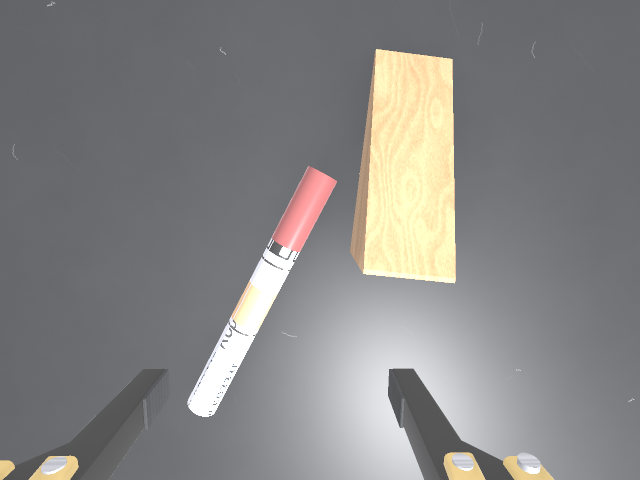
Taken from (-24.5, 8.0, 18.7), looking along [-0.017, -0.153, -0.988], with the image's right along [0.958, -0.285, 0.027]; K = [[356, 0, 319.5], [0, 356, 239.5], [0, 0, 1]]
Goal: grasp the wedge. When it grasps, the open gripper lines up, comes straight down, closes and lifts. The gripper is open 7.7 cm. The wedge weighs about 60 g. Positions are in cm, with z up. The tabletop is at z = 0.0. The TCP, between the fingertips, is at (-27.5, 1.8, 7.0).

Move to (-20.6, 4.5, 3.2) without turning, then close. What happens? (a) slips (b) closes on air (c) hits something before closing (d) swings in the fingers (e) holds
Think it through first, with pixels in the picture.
Open fingertips: (329, 236) and (501, 237)
Their height above the table: 3.2 cm
Way in: clear.
The fingers overlap it by 1.3 cm from their tips.
Width at the pads: 3.7 cm
Once gripped, the pads press on it head-on.
Weight: about 60 g
Center of mass: (402, 189), 2.1 cm horizontally from the middle of where it's gripped
The pads can hold that.
Answer: e

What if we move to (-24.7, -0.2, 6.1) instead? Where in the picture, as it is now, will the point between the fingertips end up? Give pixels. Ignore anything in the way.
(366, 393)

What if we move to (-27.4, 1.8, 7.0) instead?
(282, 380)

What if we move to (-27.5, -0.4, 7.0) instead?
(297, 434)
